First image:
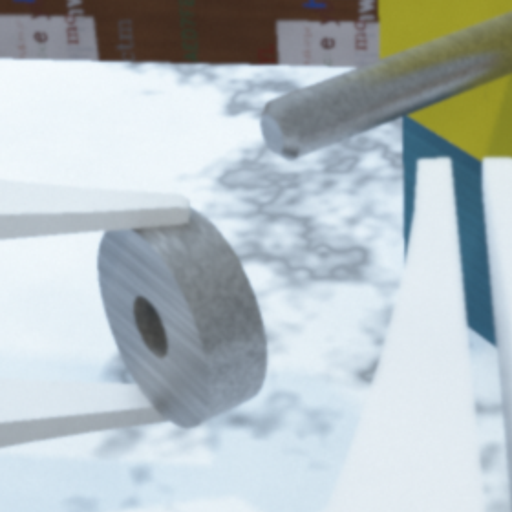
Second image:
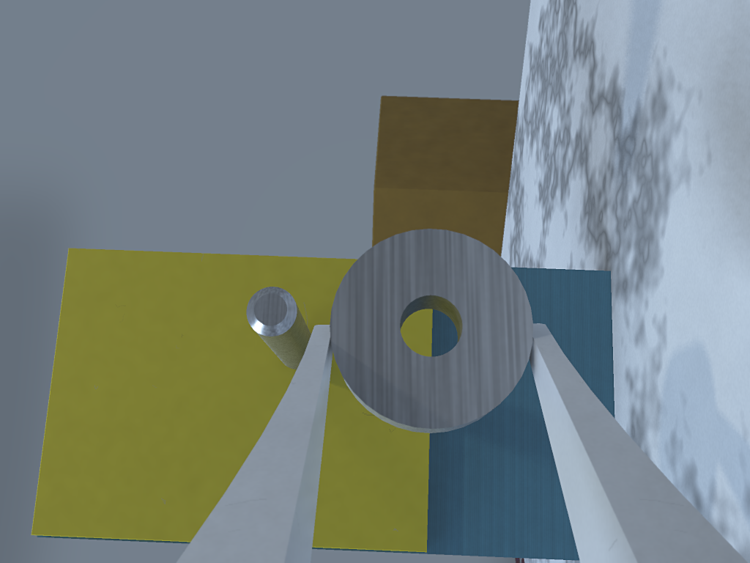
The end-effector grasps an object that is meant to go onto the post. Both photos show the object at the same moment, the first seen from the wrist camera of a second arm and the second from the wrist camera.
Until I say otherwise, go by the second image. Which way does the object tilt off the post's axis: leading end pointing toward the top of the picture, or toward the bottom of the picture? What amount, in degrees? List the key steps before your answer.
Leading end at (428, 337)
10 mm back along its center line: (430, 328)
If it were straight, that would be at (431, 329)
The difference has a component of 1.1 px toward the top of the picture
At about 5.11 px/mm, that's 1.1 / 5.11 = 0.2 mm
Its tail end leans asin(0.2 / 10) = 1° that way, so its leading end points toward the bottom of the picture
Answer: down, 1°
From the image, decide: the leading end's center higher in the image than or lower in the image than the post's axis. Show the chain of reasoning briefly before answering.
Leading end at (428, 337), post at (270, 309)
Gap along the axis ≈ 11.6 mm
Pushed straight on, it lands at (425, 345)
Its miss has a component of 36.2 px toward the bottom of the picture
Scale that way ≈ 4.49 px/mm
Offset = 36.2 / 4.49 = 8.1 mm
Answer: lower
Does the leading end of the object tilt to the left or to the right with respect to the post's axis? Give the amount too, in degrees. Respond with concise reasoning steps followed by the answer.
Leading end at (428, 337)
10 mm back along its center line: (430, 328)
If it were straight, that would be at (431, 329)
The difference has a component of 1.1 px to the left
At about 5.17 px/mm, that's 1.1 / 5.17 = 0.2 mm
Its tail end leans asin(0.2 / 10) = 1° that way, so its leading end points to the right
Answer: right, 1°
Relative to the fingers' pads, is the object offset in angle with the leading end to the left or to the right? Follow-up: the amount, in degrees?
0°
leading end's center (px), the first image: (208, 301)
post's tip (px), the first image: (271, 134)
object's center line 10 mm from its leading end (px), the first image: (161, 322)
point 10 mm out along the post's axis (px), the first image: (222, 152)
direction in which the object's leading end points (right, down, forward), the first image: [0.79, -0.28, 0.55]
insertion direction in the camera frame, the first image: [0.80, -0.30, 0.52]
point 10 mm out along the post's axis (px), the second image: (264, 300)
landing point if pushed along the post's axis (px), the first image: (261, 278)
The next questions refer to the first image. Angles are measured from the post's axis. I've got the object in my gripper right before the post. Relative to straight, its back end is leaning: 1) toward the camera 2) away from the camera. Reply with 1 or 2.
1
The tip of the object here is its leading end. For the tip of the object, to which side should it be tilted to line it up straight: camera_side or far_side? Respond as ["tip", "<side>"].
["tip", "camera_side"]
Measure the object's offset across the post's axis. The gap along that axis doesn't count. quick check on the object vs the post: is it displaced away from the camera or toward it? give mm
away from the camera, 26.2 mm
